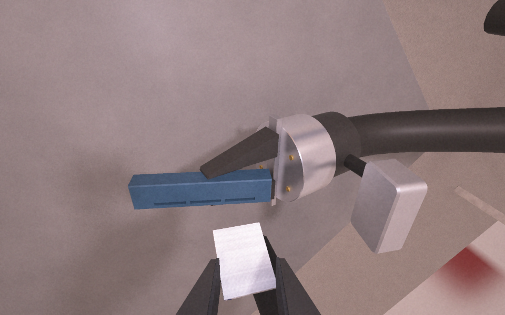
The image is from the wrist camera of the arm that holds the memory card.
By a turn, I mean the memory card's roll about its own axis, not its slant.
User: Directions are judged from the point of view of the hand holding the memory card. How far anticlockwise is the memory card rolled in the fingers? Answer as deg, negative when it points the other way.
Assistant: -6
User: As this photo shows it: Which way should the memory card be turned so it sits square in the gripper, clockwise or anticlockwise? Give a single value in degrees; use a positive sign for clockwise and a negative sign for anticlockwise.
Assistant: -6
